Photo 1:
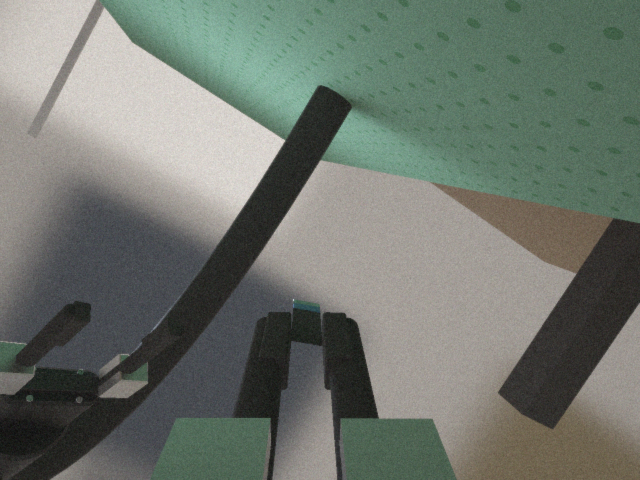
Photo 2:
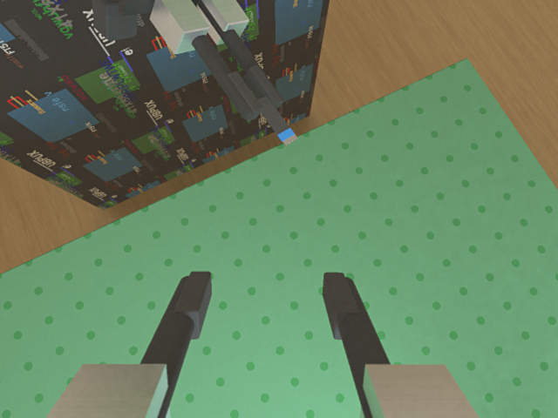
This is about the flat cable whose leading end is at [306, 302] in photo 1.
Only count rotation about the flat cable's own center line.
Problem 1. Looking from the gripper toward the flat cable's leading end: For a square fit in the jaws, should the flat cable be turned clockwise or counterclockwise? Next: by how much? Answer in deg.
10.6° counterclockwise
